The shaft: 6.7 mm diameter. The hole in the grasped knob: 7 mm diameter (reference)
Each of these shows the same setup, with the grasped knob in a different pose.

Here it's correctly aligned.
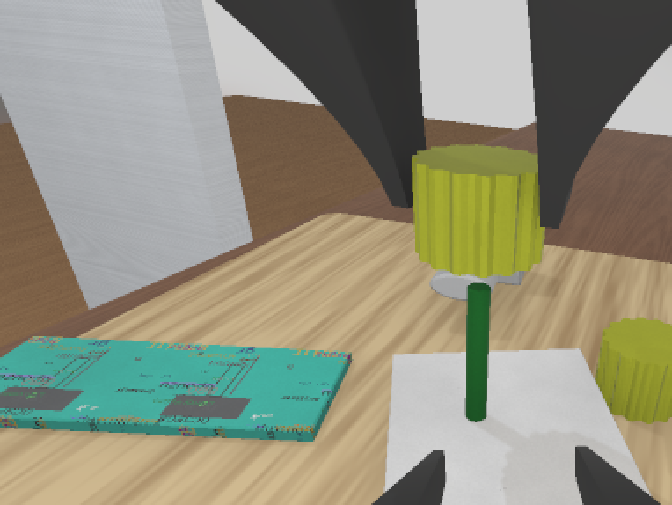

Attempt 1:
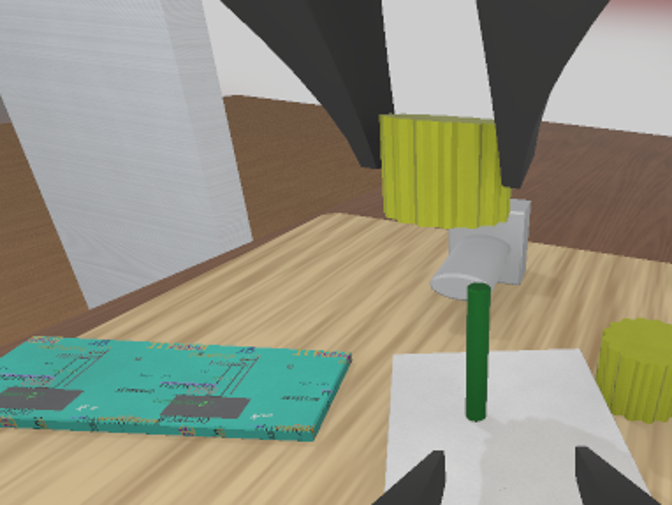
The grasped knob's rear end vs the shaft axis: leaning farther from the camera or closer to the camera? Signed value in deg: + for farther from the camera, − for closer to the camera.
6

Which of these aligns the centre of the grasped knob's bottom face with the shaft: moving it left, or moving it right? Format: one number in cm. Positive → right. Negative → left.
0.87

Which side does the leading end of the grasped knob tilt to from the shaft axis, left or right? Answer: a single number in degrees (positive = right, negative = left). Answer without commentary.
-1

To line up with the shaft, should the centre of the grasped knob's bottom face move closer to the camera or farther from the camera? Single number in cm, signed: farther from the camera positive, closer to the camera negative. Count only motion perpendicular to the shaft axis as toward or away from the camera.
-0.88

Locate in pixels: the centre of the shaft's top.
[479, 286]

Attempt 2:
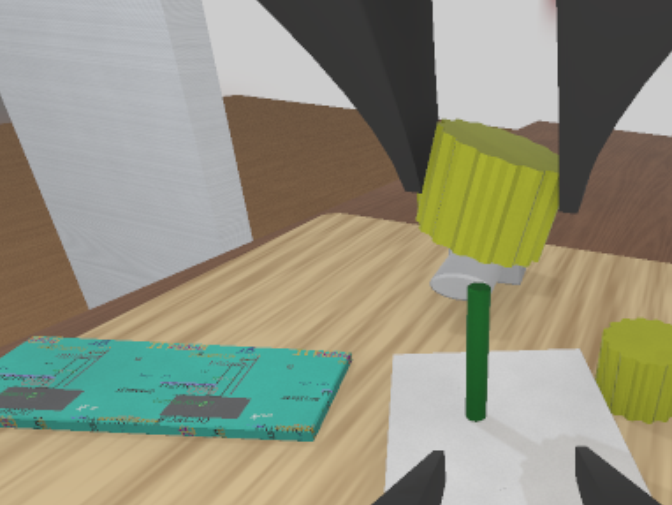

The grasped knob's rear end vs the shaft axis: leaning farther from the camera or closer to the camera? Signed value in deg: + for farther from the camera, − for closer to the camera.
-2

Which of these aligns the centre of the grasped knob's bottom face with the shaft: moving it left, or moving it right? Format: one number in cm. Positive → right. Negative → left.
0.01

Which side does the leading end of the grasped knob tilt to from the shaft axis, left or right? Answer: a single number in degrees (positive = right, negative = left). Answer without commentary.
-14

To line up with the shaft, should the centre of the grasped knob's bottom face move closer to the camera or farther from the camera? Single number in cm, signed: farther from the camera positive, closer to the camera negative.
-0.01

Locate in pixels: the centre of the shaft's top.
[479, 286]
